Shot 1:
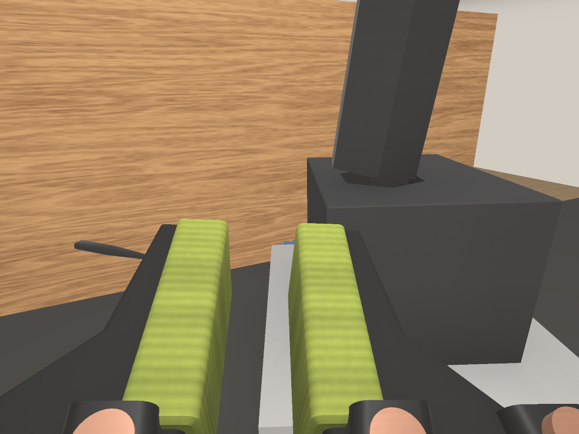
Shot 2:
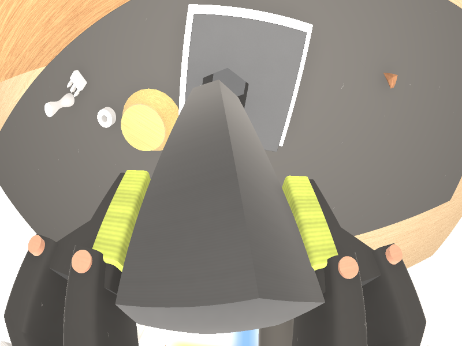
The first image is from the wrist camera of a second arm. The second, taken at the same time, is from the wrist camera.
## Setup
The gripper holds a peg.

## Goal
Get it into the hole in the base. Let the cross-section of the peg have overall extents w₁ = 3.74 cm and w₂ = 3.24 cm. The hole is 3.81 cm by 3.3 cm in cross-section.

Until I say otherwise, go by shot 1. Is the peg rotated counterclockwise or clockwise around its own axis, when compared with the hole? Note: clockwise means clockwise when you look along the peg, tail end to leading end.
Clockwise
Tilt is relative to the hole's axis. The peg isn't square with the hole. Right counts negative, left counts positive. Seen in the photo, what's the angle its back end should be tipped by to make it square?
7.8°
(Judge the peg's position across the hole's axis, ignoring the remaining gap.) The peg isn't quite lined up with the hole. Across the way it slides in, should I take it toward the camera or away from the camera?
away
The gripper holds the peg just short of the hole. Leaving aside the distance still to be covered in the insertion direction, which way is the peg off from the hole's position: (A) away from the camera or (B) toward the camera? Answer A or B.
B
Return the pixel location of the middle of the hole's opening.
[380, 177]
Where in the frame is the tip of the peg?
[370, 169]
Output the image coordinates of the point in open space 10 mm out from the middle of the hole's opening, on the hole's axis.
[381, 154]
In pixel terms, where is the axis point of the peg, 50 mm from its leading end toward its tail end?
[397, 35]
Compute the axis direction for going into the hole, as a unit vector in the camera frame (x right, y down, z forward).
[0.03, 0.94, 0.34]
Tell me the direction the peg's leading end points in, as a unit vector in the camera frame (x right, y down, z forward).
[-0.11, 0.93, 0.34]
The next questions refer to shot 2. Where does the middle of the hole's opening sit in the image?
[224, 93]
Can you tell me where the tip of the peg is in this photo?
[212, 104]
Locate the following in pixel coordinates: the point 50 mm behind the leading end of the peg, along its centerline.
[212, 132]
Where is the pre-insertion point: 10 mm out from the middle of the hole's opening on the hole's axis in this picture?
[222, 95]
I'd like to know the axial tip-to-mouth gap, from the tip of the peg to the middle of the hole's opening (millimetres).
5.5 mm
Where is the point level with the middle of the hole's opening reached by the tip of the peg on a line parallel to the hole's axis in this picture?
[213, 102]
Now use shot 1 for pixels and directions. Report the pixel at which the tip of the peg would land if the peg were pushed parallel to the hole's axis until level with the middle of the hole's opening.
[369, 181]
